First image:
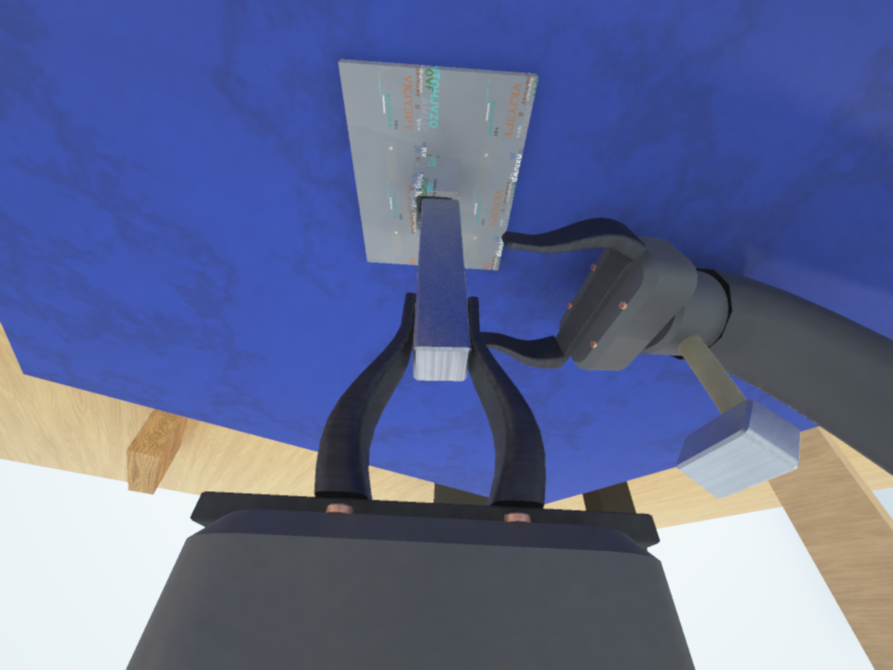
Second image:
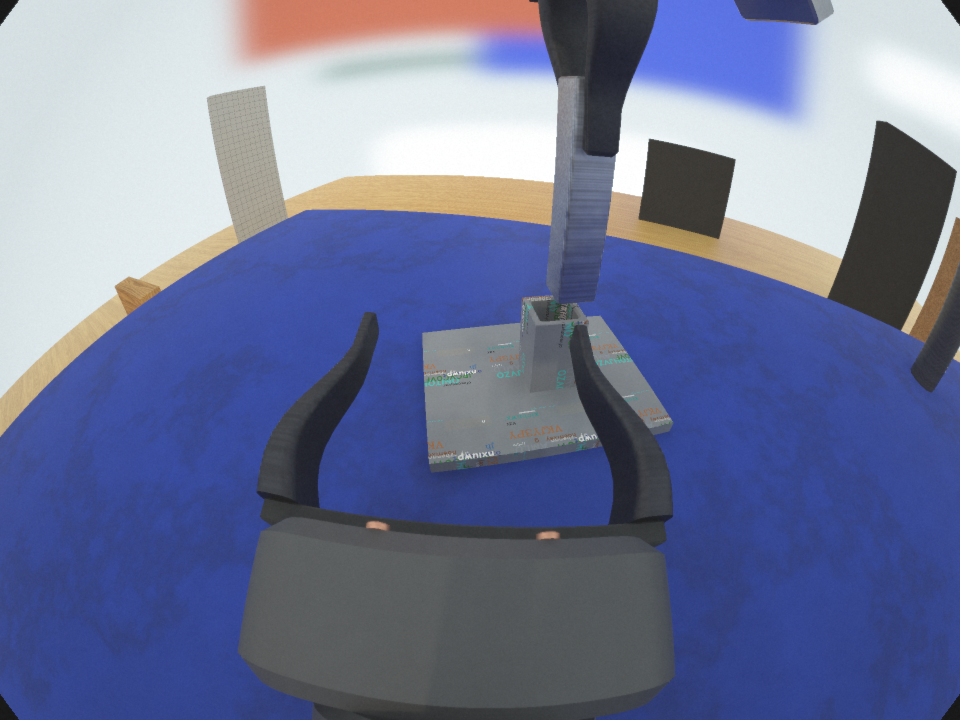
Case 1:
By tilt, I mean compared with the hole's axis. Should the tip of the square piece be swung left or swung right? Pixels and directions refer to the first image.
It should be swung right.
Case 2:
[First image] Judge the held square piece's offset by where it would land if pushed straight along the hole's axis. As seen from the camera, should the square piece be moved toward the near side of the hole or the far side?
far
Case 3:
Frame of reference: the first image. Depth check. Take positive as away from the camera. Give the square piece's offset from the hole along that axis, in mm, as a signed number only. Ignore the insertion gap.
-5.5
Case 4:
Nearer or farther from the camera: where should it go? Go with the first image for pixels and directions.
farther
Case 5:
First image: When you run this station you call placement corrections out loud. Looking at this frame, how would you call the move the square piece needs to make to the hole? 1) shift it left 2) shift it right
1
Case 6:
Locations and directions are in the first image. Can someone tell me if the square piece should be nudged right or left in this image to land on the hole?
It should be nudged left.
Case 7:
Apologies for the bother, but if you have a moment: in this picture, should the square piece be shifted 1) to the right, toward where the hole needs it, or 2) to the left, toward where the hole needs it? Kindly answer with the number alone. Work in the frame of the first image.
2
